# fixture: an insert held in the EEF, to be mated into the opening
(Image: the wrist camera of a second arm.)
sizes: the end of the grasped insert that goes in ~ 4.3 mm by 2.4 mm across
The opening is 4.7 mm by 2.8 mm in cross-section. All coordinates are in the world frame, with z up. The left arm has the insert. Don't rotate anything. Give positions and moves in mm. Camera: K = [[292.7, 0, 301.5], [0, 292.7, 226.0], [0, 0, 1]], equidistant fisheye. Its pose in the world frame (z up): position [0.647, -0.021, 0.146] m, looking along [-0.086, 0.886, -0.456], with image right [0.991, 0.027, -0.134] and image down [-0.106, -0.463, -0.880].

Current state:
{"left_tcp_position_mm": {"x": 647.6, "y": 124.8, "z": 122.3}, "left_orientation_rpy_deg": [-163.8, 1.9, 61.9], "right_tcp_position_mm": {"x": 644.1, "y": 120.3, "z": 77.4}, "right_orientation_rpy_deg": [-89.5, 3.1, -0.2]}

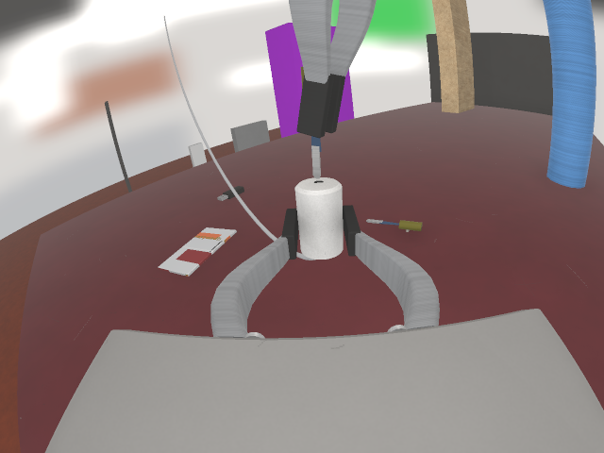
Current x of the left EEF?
647.6 mm
